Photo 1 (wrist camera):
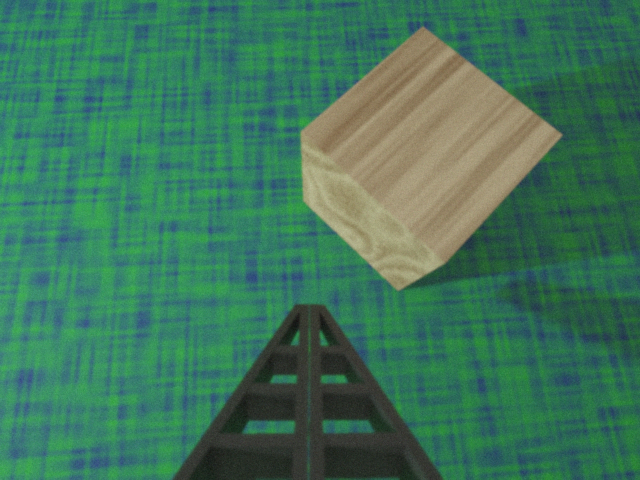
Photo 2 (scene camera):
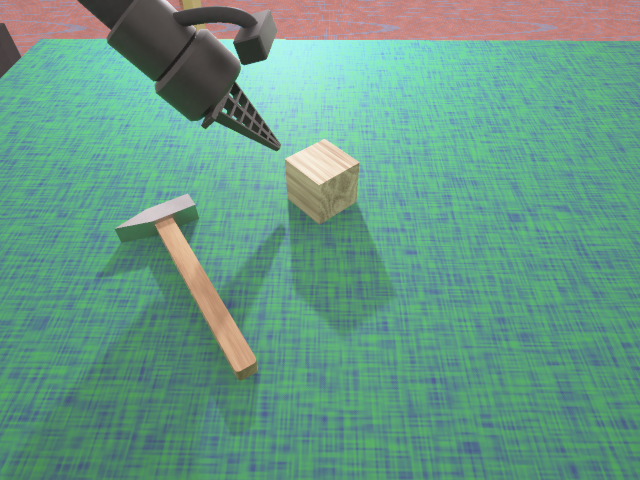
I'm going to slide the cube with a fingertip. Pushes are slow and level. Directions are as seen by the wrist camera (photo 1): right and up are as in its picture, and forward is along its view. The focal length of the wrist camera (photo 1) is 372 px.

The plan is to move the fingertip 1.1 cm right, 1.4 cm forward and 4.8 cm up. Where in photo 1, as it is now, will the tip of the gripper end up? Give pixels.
[342, 163]

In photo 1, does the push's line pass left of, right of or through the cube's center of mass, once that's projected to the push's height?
Left of it

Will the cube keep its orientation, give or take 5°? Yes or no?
No
